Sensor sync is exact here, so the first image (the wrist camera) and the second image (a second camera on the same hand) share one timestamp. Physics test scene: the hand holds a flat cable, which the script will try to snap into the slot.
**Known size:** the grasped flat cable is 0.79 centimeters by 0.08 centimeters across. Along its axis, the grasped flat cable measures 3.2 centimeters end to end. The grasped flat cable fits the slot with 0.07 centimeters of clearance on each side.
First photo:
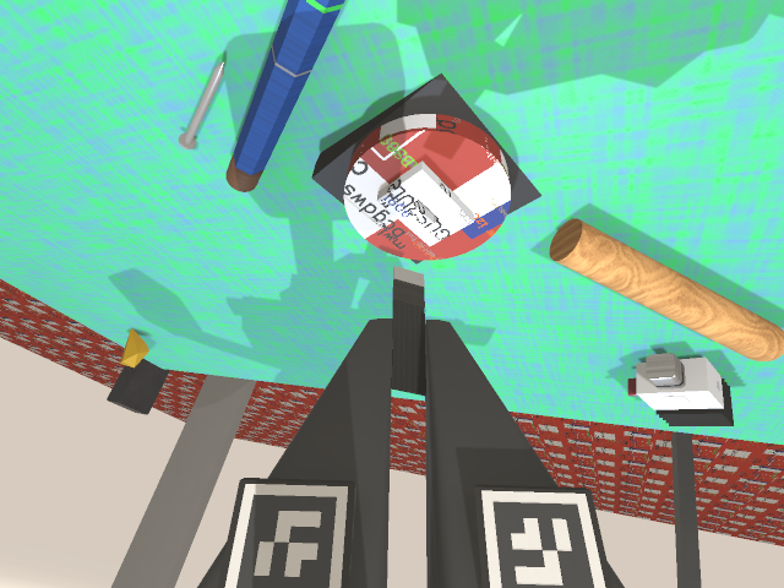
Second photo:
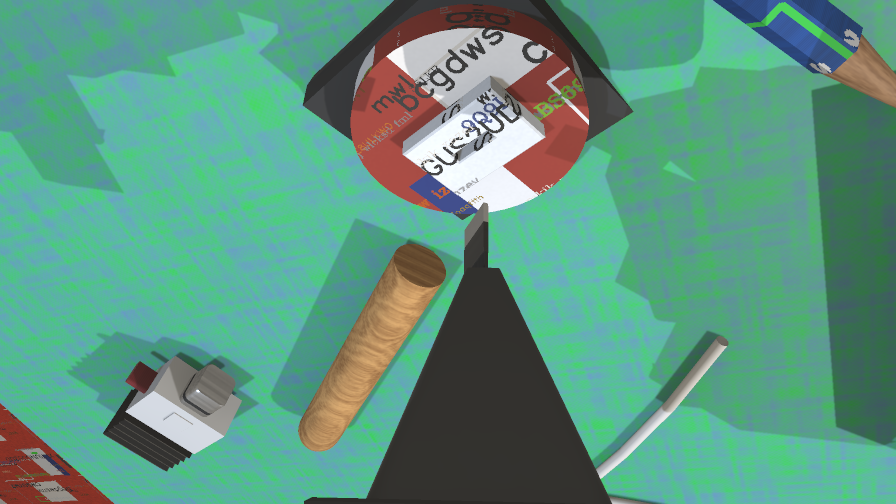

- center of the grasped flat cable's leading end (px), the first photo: (408, 271)
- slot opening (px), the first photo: (426, 212)
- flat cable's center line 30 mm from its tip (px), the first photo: (409, 381)
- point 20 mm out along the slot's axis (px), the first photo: (424, 266)
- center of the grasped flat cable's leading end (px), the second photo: (476, 217)
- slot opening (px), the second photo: (473, 147)
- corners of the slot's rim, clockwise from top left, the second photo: (451, 156), (487, 131), (494, 137), (459, 162)
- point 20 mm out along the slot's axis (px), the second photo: (475, 224)
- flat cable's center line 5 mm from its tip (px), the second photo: (476, 240)
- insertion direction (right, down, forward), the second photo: [0.00, -0.77, 0.64]
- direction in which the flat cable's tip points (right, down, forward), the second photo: [0.03, -0.80, 0.60]
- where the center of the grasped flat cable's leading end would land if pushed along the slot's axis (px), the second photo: (473, 131)
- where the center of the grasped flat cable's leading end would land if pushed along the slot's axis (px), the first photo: (412, 211)
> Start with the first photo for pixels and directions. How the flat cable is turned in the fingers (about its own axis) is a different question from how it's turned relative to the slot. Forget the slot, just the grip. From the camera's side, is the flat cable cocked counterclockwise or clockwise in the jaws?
clockwise
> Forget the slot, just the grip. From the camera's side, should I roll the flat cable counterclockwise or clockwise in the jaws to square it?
counterclockwise
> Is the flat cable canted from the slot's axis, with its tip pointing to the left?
yes
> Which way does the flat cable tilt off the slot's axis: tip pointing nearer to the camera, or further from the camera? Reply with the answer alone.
nearer
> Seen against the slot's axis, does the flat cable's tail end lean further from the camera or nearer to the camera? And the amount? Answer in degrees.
further, 2°
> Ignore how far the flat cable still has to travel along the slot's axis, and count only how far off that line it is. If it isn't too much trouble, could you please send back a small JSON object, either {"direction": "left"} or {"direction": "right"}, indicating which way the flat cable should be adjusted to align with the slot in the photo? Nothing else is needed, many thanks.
{"direction": "right"}
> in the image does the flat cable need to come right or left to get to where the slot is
right
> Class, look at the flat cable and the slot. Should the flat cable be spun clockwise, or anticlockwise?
clockwise
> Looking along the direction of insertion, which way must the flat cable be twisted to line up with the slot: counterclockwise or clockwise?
clockwise
